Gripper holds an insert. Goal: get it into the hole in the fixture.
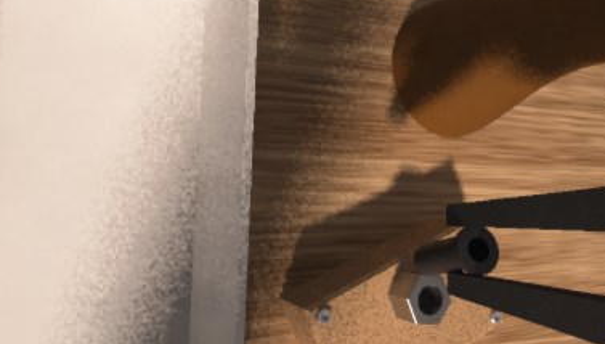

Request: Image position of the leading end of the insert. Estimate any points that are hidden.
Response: (427, 260)
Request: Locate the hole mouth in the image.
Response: (430, 300)
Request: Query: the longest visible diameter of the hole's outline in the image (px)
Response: 31
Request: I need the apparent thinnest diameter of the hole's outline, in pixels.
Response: 25
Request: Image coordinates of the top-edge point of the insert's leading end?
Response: (429, 244)
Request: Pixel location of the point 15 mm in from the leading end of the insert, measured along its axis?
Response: (454, 254)
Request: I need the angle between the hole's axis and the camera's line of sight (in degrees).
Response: 39
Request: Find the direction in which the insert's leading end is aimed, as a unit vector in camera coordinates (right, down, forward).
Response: [-0.37, 0.22, 0.90]
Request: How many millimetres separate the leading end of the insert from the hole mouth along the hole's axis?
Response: 15 mm
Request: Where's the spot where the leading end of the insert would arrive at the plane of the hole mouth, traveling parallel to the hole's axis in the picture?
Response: (403, 256)
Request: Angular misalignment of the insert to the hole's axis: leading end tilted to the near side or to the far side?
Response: Far side
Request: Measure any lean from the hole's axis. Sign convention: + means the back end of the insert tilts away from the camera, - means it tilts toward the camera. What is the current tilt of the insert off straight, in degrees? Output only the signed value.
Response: -6
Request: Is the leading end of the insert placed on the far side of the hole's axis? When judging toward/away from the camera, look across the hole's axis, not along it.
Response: No
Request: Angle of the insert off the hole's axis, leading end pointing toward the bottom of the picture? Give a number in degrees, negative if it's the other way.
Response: 10
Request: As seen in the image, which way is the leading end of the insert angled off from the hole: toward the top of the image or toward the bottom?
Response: bottom
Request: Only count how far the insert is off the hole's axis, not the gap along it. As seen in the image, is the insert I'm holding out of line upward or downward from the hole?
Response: upward
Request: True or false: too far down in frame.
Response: False
